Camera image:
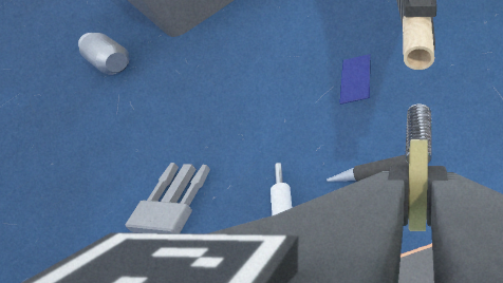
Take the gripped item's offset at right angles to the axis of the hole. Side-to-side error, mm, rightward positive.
-1.0 mm
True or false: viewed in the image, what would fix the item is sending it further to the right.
True
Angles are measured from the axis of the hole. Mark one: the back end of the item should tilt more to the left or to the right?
right
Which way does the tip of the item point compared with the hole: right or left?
Right
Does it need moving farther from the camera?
No.
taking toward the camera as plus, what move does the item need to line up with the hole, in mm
+1.5 mm
